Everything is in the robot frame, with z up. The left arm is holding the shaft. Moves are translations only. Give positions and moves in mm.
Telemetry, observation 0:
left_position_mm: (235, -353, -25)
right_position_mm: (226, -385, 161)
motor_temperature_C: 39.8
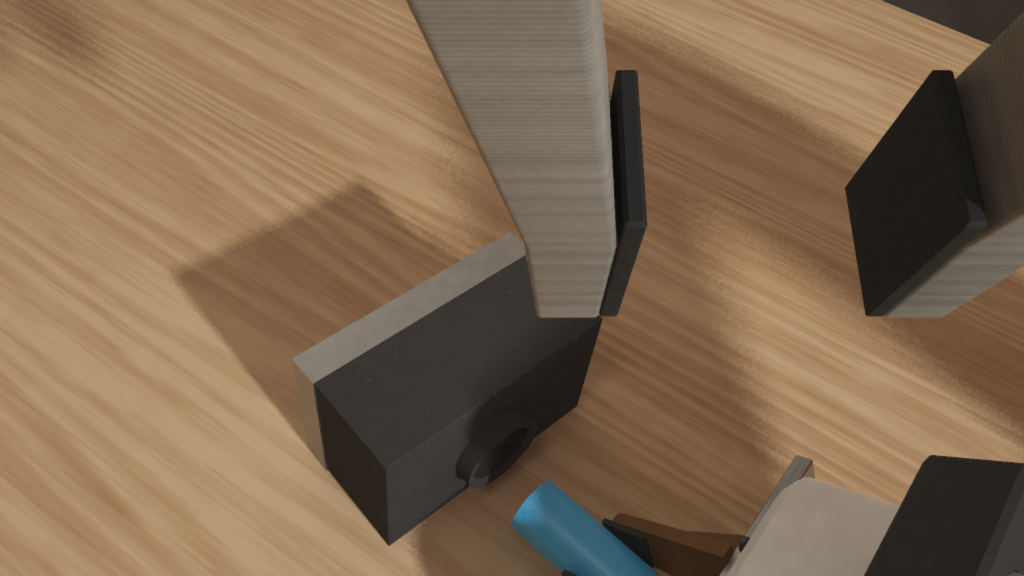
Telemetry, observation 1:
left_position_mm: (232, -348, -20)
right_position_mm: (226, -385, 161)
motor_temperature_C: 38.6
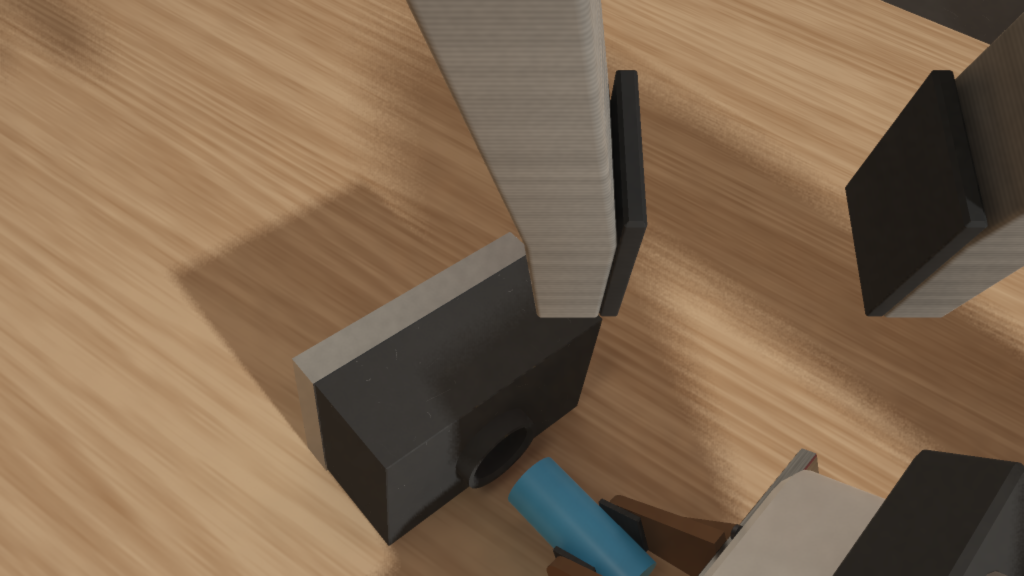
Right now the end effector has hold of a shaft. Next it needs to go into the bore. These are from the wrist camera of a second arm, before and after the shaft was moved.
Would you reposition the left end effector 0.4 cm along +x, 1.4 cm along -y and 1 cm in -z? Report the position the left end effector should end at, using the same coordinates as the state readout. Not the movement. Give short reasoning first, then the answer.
Now at (232, -348, -20)
Move by (4, -14, -10)
x: 232 + 4 = 236
y: -348 - 14 = -362
z: -20 - 10 = -30
Final answer: (236, -362, -30)
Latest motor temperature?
38.6 C
